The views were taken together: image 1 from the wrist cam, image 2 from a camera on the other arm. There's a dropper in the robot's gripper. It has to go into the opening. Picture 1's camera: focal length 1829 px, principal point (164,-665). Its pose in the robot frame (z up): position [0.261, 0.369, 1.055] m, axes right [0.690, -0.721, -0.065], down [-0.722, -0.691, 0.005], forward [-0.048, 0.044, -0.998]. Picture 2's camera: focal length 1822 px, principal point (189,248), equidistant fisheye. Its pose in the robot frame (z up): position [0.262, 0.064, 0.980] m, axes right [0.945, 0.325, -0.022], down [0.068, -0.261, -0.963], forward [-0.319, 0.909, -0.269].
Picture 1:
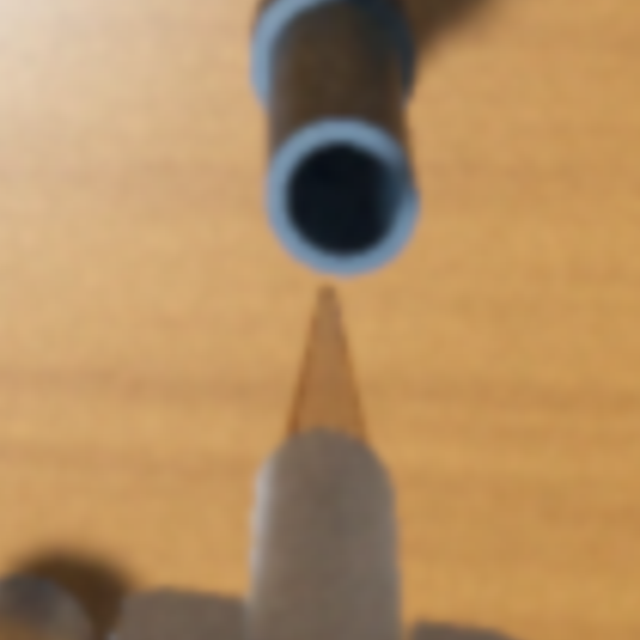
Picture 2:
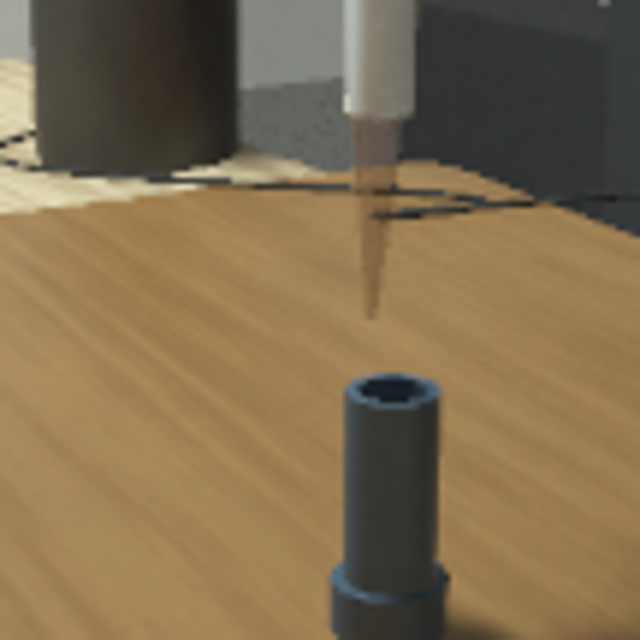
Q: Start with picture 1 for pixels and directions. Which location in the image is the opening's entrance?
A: (342,199)
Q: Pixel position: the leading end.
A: (327,293)
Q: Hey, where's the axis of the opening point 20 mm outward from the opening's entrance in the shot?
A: (350,317)
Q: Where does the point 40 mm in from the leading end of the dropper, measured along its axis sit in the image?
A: (325,588)
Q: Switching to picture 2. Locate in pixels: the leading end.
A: (370,319)
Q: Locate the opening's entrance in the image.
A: (393,389)
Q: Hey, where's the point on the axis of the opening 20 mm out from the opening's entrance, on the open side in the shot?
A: (394,258)
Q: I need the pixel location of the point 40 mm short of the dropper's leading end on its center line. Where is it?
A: (381,44)
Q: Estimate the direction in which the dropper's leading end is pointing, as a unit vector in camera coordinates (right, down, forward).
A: [-0.02, 0.97, 0.22]
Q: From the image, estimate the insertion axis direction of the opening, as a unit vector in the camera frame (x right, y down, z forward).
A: [0.02, 0.96, 0.27]
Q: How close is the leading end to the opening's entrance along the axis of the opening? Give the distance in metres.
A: 0.0109 m
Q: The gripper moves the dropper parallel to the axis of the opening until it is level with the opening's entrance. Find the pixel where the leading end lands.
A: (370,389)
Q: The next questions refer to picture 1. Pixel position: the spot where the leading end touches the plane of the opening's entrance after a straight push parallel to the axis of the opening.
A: (324,231)
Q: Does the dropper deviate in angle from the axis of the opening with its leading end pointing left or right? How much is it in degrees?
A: Right, 1.4°
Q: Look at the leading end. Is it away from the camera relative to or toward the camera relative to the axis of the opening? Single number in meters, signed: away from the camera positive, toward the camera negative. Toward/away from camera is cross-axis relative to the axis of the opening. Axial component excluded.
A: +0.0029
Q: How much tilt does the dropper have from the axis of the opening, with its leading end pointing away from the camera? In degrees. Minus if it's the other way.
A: +3.2
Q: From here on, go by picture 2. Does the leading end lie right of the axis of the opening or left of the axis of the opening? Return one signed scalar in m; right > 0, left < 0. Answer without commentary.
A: -0.0034
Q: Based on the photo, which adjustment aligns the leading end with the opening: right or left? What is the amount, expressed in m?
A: Right, 0.0034 m
